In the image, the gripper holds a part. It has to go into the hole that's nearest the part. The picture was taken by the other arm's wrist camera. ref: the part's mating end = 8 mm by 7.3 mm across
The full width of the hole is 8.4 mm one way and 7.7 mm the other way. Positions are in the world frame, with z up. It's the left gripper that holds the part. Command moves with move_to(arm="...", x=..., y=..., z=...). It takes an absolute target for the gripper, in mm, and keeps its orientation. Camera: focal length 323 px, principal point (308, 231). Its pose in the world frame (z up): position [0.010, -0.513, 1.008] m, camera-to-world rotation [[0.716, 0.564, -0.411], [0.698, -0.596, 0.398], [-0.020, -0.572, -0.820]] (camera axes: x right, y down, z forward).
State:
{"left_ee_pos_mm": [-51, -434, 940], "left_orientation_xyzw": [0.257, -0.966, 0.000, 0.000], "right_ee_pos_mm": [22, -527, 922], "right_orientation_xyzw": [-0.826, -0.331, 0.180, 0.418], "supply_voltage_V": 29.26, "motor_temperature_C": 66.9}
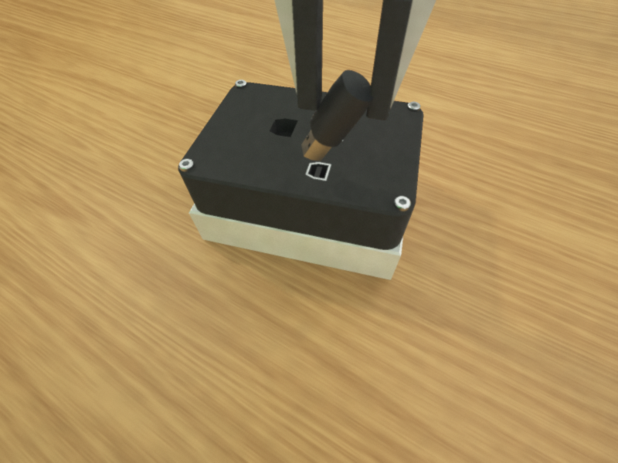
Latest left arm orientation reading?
[0.257, -0.966, 0.000, 0.000]
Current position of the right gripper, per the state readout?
[22, -527, 922]
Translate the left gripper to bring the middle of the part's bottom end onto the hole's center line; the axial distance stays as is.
move_to(arm="left", x=-50, y=-430, z=940)
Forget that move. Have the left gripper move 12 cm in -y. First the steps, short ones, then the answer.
Now at [-51, -434, 940]
Move by [0, -120, 0]
x: -51 + 0 = -51
y: -434 - 120 = -554
z: 940 + 0 = 940
So: move_to(arm="left", x=-51, y=-554, z=940)
